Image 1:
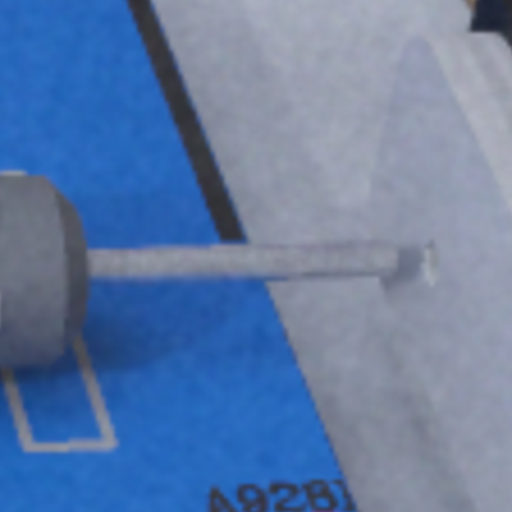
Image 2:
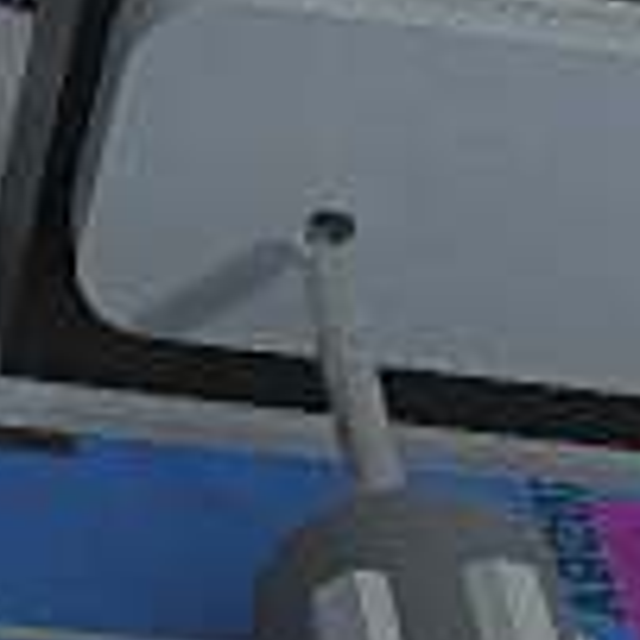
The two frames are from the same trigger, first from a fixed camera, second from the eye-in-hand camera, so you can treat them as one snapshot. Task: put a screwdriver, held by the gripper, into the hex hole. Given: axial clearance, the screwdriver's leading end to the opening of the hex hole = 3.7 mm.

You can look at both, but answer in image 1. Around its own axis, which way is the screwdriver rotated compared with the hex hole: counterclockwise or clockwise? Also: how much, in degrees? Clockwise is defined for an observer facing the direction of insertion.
Can't tell exactly from this view: probably between 12 deg clockwise and 19 deg counterclockwise. A closer look or another angle would help.
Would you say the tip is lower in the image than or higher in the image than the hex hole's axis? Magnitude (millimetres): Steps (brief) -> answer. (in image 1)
Tip at (393, 258), hex hole at (431, 262)
Gap along the axis ≈ 3.7 mm
Pushed straight in, it lands at (428, 256)
Its miss has a component of 6.2 px toward the top of the picture
Scale that way ≈ 10.03 px/mm
Offset = 6.2 / 10.03 = 0.6 mm
Final answer: Higher, 0.6 mm
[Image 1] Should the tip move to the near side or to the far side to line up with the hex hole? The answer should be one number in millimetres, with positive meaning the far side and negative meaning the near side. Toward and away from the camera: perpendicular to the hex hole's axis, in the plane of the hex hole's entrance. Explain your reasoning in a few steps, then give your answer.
Image 1: tip at (393, 258), hex hole at (431, 262)
Image 2: tip at (322, 260), hex hole at (327, 233)
Let g be the gap along the axis, d the offset away from image 1's camera, and s the offset downward in image 1
s ≈ -0.6 mm
In image 1 it looks 3.7 mm out along the axis: 0.94 g + 0.34 d = 3.7
In image 2 it looks -0.8 mm across the axis (right is positive): -0.96 d + 0.27 s = -0.8
Solving: g = 3.7 mm, d = 0.7 mm
Final answer: -0.7
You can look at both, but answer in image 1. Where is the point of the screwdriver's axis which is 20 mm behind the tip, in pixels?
(202, 264)
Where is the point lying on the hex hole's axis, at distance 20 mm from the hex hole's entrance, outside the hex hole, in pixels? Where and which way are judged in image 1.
(240, 269)
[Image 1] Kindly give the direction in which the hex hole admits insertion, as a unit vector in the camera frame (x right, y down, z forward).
[0.99, -0.01, 0.16]
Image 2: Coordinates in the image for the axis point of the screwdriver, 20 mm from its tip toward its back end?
(362, 430)
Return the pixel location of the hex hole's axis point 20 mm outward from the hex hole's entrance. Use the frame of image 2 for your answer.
(367, 397)
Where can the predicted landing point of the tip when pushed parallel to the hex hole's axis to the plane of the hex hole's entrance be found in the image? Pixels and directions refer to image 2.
(315, 231)
